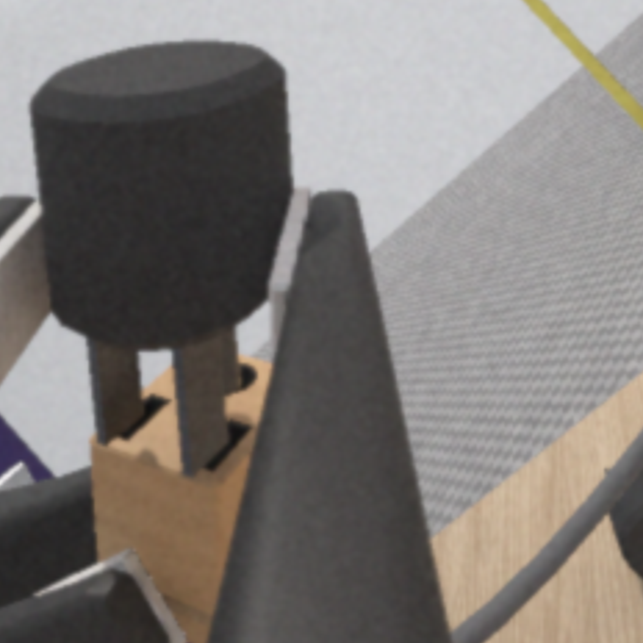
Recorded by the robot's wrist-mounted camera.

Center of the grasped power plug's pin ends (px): (191, 418)
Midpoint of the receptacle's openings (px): (205, 404)
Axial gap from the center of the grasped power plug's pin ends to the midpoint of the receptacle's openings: 3.2 mm
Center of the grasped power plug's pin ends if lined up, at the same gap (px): (204, 382)
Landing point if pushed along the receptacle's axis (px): (193, 442)
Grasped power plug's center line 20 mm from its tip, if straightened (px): (183, 264)
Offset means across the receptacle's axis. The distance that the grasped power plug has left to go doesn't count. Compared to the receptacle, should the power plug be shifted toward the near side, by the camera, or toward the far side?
Toward the far side, 6.5 mm.
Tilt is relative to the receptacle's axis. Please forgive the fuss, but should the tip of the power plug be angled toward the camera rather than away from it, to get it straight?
No
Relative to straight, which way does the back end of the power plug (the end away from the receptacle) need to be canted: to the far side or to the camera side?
Camera side
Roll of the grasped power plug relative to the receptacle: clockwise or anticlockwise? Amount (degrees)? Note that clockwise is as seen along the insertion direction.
2° clockwise
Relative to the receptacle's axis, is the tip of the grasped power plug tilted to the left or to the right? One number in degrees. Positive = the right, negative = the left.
+1
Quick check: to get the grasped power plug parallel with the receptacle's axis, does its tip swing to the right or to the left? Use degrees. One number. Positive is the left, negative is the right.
+1
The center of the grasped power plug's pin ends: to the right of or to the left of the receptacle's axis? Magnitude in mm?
1.8 mm left
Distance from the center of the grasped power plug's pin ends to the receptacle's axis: 6.8 mm
